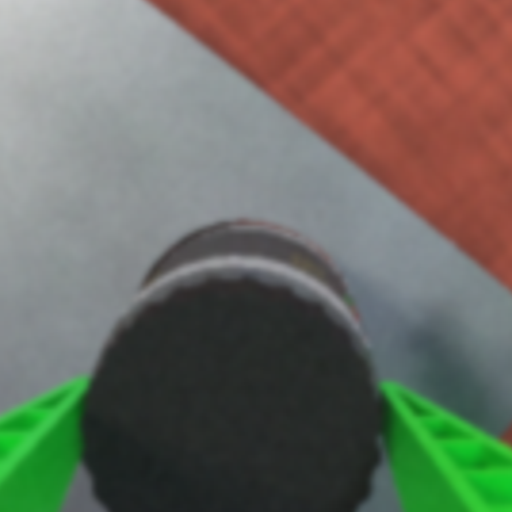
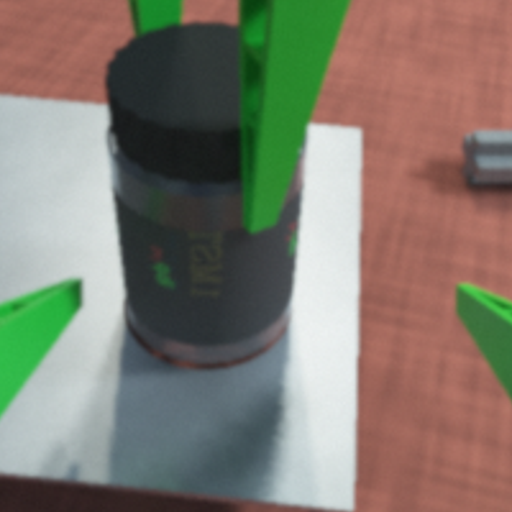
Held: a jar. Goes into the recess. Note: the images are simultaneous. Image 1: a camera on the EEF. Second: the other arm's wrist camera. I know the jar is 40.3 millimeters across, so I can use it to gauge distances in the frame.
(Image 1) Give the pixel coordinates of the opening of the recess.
[244, 333]
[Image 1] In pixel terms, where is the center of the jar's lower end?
[247, 334]
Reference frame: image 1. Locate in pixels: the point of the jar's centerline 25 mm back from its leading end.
[242, 366]
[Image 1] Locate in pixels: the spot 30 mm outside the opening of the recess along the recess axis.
[237, 373]
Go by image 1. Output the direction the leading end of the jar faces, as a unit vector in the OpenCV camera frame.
[0.03, -0.14, 0.99]
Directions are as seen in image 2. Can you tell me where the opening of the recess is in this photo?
[209, 299]
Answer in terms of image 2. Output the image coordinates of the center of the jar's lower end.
[210, 300]
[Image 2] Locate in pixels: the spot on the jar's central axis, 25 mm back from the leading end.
[209, 226]
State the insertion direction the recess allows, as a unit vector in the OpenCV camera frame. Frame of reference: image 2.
[-0.05, 0.75, 0.66]
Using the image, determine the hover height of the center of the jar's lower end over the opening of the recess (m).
0.000
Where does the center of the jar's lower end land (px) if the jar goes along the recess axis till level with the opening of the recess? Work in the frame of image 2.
[210, 301]
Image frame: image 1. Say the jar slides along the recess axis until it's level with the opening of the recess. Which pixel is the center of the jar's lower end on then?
[247, 333]
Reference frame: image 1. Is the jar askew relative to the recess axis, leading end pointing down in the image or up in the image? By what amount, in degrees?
0.0 degrees
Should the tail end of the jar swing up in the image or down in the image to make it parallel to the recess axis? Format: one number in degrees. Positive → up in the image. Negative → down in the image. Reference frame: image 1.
0.0
